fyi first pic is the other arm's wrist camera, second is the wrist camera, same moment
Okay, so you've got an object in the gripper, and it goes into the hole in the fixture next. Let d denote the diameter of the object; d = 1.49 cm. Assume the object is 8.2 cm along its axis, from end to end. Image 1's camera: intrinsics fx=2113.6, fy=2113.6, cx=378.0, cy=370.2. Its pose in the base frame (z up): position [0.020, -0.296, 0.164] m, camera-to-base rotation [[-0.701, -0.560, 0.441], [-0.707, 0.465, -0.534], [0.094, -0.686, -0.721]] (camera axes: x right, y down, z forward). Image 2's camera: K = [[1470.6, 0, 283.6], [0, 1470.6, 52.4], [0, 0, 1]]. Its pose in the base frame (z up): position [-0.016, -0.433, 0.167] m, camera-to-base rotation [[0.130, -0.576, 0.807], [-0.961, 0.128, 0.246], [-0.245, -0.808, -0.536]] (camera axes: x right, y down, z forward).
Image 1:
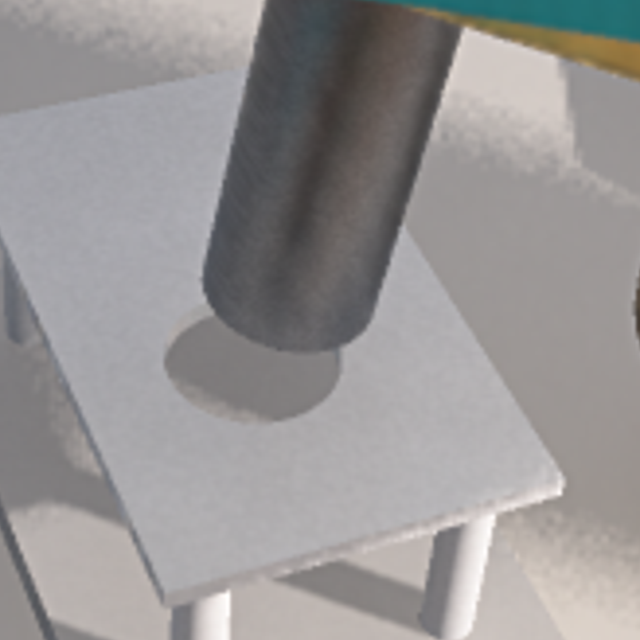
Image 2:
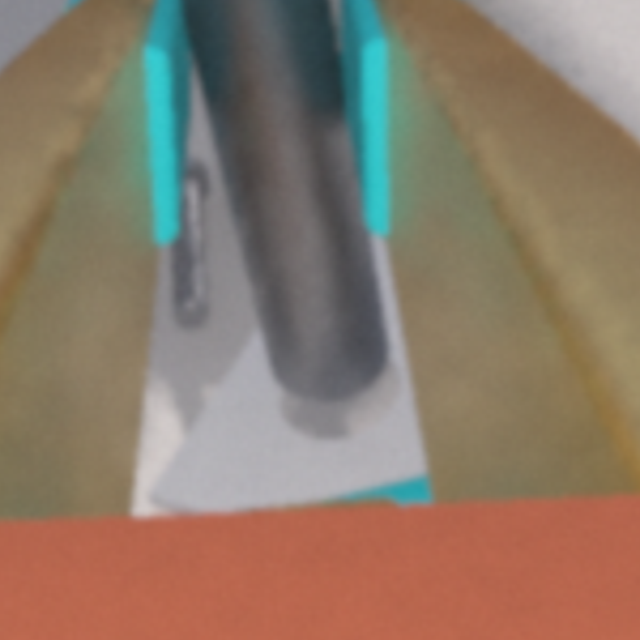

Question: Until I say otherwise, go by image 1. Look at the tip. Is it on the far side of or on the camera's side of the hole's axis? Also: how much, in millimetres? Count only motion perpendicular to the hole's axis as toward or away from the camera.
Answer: 1.0 mm to the camera's side

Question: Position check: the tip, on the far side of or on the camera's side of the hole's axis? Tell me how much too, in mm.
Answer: 1.0 mm to the camera's side

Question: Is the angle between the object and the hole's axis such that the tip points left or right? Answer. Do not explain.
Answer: Left

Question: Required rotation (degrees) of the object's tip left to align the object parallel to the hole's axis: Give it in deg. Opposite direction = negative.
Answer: -7

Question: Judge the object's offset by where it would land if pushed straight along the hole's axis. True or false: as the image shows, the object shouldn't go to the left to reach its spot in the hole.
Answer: False

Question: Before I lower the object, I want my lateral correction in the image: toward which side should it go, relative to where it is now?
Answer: The left.
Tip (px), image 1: [285, 300]
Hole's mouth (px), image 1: [253, 356]
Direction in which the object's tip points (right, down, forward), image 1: [-0.22, 0.68, 0.69]
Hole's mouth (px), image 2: [339, 390]
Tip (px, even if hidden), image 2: [330, 359]
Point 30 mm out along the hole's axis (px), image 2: [281, 214]
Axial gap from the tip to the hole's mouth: 8.2 mm
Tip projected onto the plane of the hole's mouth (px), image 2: [345, 404]
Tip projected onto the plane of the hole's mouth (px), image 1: [280, 366]

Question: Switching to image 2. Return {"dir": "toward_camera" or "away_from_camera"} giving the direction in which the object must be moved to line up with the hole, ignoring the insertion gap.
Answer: {"dir": "away_from_camera"}

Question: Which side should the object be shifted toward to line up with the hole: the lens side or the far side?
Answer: the far side

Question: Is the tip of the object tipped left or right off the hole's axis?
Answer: Left

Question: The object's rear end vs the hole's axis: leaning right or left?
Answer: Right
